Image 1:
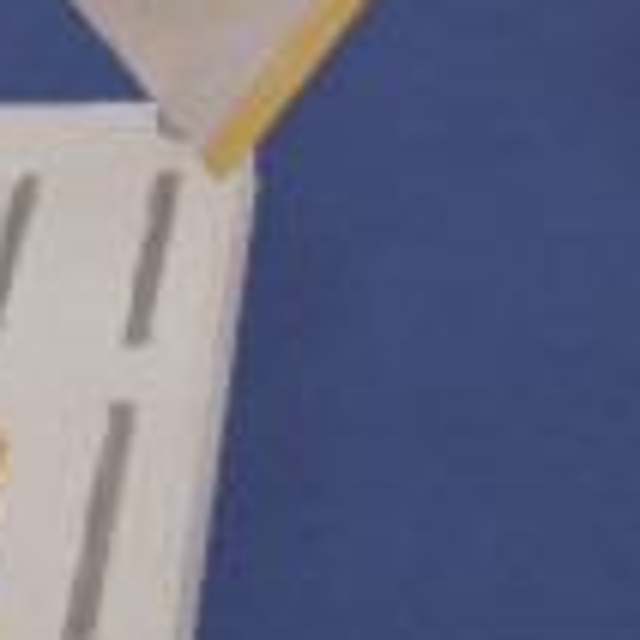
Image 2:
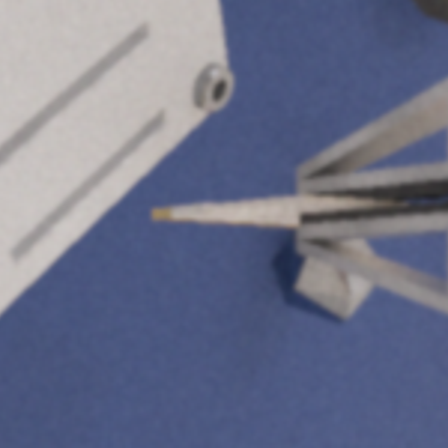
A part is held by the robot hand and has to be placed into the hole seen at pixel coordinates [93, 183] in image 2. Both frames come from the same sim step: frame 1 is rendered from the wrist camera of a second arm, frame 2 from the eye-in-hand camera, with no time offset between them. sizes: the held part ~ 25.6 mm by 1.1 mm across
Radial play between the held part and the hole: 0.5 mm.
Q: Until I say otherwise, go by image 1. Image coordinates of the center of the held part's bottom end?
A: [302, 76]
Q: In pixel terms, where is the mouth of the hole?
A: [153, 252]
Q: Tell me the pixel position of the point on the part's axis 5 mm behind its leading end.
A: [271, 36]
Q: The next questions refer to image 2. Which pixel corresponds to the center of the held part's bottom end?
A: [240, 219]
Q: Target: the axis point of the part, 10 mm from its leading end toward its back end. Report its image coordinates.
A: [293, 214]
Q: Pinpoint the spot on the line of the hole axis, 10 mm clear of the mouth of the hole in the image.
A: [161, 214]
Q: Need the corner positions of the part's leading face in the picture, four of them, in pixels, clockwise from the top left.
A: [152, 209], [321, 219], [321, 228], [152, 219]
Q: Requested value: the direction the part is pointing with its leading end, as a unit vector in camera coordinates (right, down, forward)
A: [-0.66, 0.00, 0.75]
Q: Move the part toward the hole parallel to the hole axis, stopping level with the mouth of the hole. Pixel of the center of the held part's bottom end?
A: [181, 193]
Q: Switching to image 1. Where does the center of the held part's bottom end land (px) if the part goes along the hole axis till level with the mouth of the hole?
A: [306, 164]
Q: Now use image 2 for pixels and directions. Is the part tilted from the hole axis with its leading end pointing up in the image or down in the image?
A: Down
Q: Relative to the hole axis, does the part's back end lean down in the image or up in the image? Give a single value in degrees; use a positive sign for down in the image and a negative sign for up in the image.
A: -17
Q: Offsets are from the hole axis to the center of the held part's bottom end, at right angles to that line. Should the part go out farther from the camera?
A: No
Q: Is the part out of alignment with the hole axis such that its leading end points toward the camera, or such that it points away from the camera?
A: Away
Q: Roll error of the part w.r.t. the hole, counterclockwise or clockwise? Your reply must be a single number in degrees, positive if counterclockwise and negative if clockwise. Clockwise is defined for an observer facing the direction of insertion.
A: -40
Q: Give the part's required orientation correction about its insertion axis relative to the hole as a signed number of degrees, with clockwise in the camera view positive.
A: -40°
